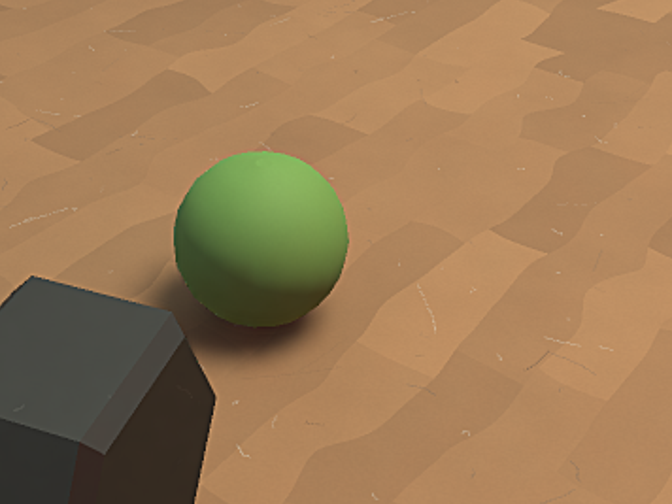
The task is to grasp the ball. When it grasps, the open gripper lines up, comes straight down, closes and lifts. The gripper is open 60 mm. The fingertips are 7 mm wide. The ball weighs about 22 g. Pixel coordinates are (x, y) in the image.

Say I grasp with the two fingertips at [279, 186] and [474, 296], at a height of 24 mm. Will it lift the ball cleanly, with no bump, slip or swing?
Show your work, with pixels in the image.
Way in: a finger hits the ball at [271, 162].
Answer: No
